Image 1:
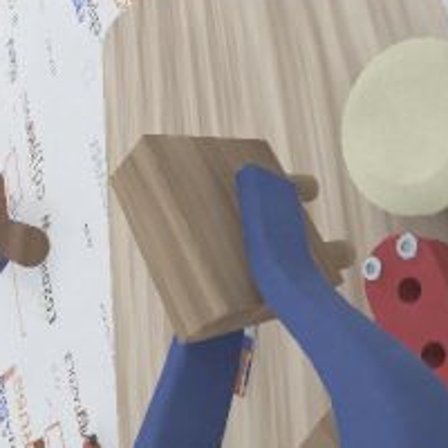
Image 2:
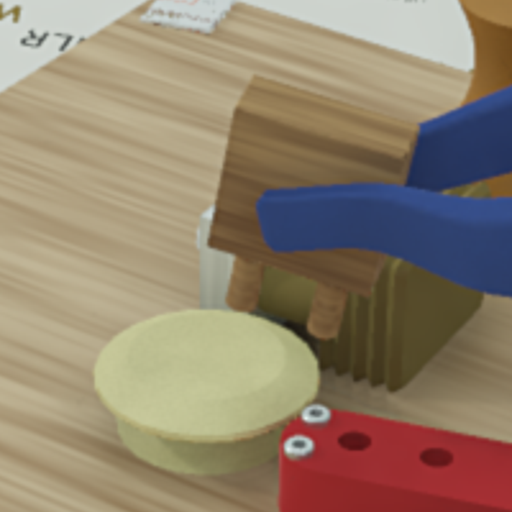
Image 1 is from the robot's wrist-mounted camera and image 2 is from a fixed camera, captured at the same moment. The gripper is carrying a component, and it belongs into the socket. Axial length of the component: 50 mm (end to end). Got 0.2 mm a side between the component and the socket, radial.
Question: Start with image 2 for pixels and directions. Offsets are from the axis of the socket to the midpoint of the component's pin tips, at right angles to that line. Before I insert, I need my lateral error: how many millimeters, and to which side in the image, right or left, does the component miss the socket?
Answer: 25 mm, left

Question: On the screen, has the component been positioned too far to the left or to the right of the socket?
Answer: It has been positioned too far to the left.

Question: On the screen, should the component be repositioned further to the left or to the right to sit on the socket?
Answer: It should be repositioned further to the right.

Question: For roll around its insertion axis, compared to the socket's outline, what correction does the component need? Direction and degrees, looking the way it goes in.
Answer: Clockwise 2°

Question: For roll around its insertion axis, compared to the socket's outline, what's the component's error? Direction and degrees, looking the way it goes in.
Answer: Counterclockwise 2°

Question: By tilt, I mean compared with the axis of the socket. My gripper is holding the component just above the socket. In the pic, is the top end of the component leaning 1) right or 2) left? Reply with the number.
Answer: 1

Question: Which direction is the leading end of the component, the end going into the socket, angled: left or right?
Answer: left

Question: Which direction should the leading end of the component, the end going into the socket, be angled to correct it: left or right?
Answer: right

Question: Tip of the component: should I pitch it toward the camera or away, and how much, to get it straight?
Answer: Toward, 4°

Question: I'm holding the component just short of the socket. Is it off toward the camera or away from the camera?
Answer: It's off away from the camera.
